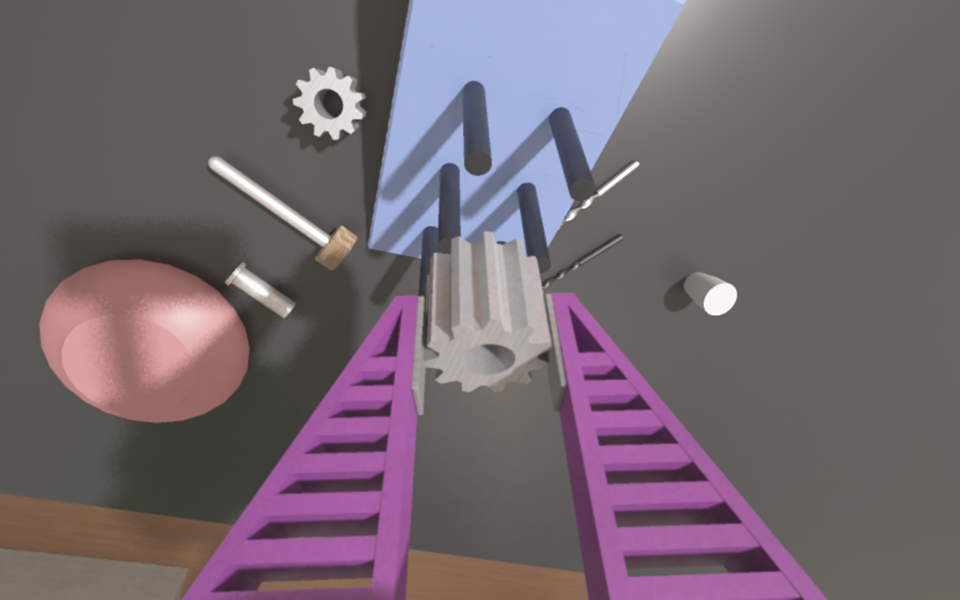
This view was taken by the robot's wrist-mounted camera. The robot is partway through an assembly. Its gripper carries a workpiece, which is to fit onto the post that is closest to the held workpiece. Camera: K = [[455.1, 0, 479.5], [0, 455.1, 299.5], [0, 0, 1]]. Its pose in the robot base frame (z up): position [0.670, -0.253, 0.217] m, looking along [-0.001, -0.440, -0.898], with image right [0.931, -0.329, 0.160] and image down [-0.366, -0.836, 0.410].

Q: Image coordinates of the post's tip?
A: [478, 163]
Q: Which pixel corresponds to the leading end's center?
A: [482, 274]
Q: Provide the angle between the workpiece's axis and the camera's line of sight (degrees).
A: 46 degrees
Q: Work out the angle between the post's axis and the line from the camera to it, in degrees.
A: 32 degrees
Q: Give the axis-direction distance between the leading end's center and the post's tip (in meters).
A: 0.0446 m
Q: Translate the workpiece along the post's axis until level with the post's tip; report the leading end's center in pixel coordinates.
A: [476, 165]
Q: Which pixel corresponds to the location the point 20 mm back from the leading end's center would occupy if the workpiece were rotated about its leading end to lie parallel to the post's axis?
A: [486, 345]
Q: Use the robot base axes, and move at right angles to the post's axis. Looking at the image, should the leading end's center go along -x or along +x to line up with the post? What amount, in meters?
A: +x, 0.0006 m
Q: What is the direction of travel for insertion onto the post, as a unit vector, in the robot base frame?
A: [0.24, 0.35, -0.90]
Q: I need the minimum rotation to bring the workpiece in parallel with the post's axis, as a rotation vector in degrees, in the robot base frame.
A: [0, 0, 0]
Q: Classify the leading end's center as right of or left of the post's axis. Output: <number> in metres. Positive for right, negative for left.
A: -0.0005
